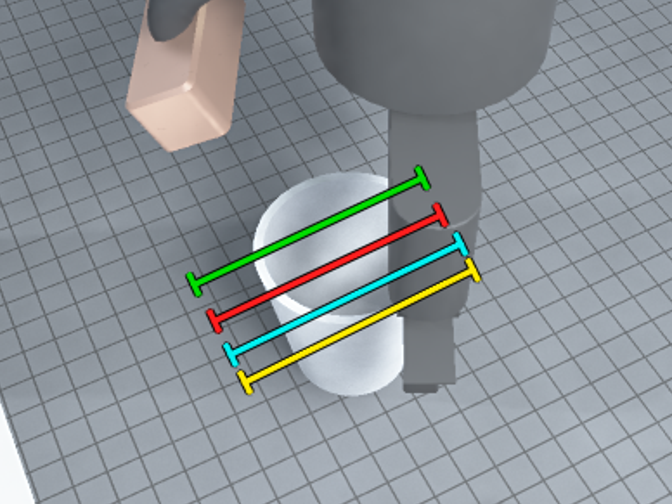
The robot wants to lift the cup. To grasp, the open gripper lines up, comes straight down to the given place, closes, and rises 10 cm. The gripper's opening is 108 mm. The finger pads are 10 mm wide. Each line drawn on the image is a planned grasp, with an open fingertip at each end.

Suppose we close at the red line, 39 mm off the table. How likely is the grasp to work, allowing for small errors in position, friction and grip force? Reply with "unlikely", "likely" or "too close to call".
likely
